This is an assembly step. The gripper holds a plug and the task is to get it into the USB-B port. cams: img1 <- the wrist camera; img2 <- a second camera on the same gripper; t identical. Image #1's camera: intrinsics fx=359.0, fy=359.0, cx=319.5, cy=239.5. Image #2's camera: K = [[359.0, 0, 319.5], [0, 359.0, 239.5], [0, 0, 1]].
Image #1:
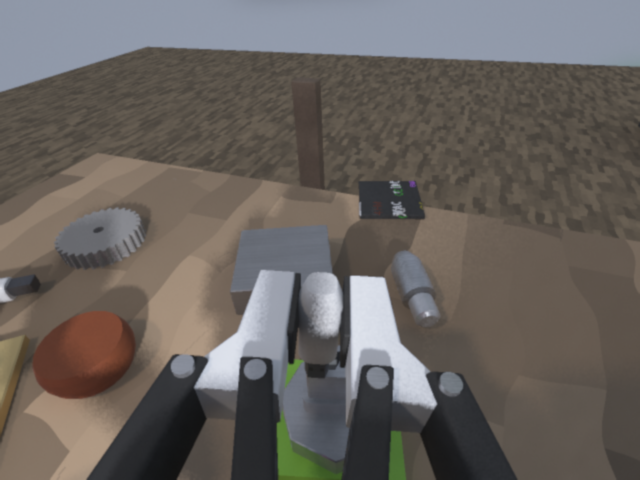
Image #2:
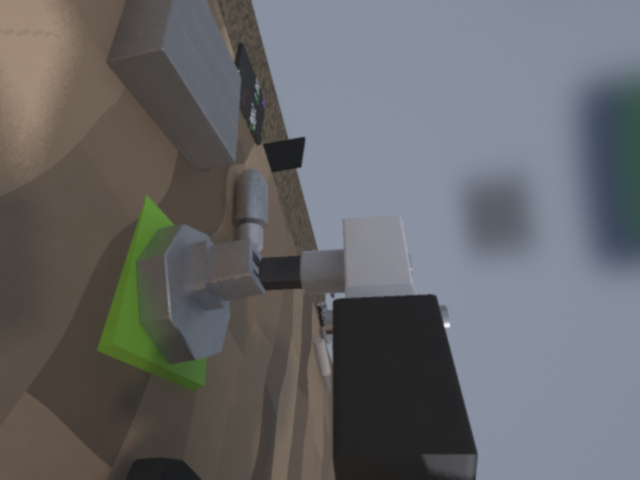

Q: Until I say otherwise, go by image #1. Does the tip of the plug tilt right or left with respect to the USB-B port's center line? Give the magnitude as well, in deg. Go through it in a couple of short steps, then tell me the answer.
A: Tip at (316, 368)
30 mm back along its center line: (320, 313)
If it were straight, that would be at (312, 303)
The difference has a component of 7.5 px right
At about 3.52 px/mm, that's 7.5 / 3.52 = 2.1 mm
Its back end leans asin(2.1 / 30) = 4° that way, so its tip points left
Answer: 4° left

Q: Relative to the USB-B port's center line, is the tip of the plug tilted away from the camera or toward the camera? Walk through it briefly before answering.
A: If it were straight, the plug would be seen about 36° from end-on
It's seen about 29° from end-on
Its back end leans 36 - 29 = 7° toward the camera, so its tip points away from the camera
Answer: Away

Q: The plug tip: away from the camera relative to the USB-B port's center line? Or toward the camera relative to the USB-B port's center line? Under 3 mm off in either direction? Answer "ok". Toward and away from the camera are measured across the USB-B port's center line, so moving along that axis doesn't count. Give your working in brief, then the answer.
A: Image #1: tip at (316, 368), USB-B port at (327, 360)
Image #2: tip at (263, 275), USB-B port at (257, 266)
Let g be the gap along the axis, d the offset away from image #1's camera, and s the offset to the right in image #1
s ≈ -3.8 mm
In image #1 it looks -2.4 mm out along the axis: 0.6 g + 0.8 d + 0.02 s = -2.4
In image #2 it looks 1.2 mm out along the axis: 0.96 g + 0.12 d + 0.25 s = 1.2
Solving: g = 2.9 mm, d = -5.1 mm
Answer: Toward

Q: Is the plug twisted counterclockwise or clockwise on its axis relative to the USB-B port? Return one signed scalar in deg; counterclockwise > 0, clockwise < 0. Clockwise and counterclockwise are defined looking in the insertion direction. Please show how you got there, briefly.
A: Across its tip, its midline runs from (304, 367) to (328, 368)
Matched to the USB-B port, that would run from (304, 367) to (328, 369)
So it's rolled about 1° counterclockwise
Answer: +1
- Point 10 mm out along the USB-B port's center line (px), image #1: (326, 341)
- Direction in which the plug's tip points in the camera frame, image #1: [-0.04, 0.75, 0.66]
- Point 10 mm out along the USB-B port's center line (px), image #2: (288, 260)
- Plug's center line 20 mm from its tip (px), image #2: (330, 271)
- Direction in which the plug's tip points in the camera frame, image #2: [-0.99, 0.06, 0.10]
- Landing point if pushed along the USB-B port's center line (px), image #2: (253, 277)
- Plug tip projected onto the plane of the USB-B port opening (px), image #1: (317, 373)

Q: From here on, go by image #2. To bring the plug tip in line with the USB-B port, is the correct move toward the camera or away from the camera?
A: Away
